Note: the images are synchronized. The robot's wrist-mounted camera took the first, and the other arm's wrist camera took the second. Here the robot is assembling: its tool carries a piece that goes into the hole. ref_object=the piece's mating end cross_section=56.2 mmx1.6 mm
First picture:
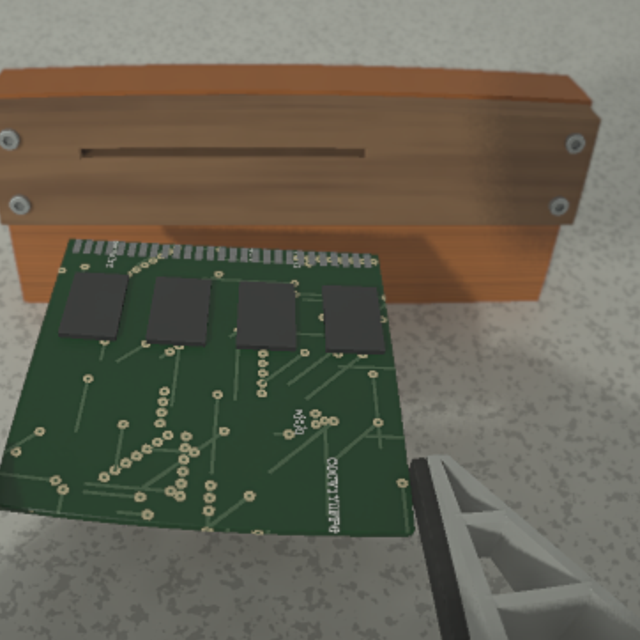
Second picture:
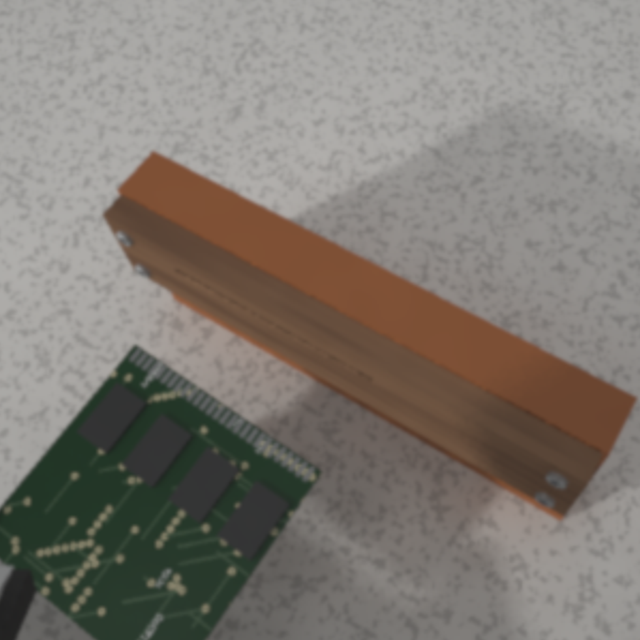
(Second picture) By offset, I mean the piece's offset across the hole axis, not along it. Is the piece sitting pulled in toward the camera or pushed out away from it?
Pushed out away from the camera, 7.9 mm.

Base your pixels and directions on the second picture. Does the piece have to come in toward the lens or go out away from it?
in

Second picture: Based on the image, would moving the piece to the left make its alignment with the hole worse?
No

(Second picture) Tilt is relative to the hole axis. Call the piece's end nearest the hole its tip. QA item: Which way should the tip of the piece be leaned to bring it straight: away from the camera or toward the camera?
The tip should be leaned 5° away from the camera.

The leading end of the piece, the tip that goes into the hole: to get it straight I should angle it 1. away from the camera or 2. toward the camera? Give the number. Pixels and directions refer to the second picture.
1
